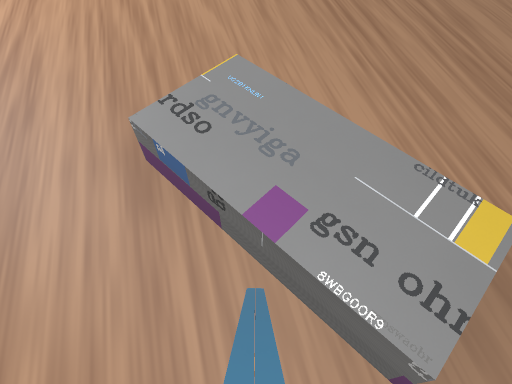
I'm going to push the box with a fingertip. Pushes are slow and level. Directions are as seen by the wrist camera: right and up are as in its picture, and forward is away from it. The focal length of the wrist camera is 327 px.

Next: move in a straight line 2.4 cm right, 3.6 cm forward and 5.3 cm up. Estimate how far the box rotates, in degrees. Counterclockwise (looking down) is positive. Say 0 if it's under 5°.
0

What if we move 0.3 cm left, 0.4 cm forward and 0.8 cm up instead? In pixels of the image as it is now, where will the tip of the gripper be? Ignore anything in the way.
(246, 274)

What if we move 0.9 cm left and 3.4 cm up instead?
(231, 209)
